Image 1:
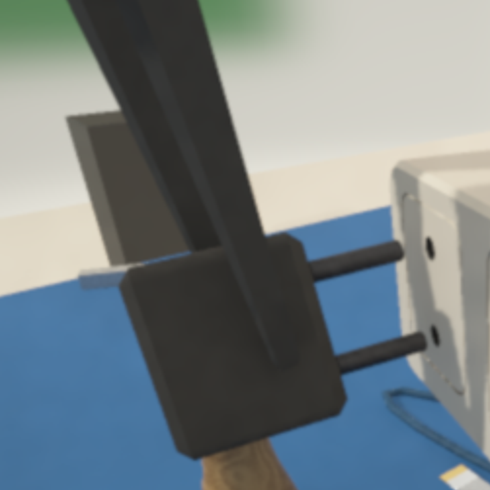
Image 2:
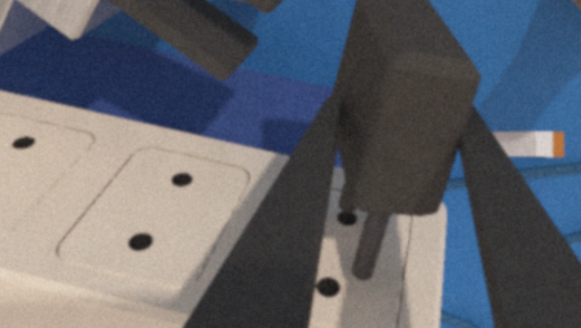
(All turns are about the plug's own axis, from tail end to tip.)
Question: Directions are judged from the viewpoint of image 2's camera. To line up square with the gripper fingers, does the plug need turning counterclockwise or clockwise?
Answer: clockwise
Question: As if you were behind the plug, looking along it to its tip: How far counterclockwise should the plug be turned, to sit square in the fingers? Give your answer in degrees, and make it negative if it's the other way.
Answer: -12.6
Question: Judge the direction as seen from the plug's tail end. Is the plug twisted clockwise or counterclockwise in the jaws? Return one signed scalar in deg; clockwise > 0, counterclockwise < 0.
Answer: -12.6
